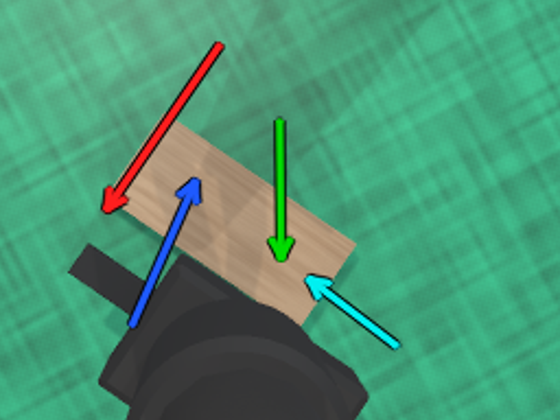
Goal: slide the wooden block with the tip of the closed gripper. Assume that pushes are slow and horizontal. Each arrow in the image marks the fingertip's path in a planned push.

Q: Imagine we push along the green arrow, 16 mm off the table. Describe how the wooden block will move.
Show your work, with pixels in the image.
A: The push goes from (279, 121) to (281, 257).
In the image, it goes mostly down.
The center of mass is at (230, 218).
The push's line passes right of the center of mass.
Pushing down, right of the center of mass, turns it clockwise.
Answer: It slides, and turns clockwise by about 30° (seen from above).
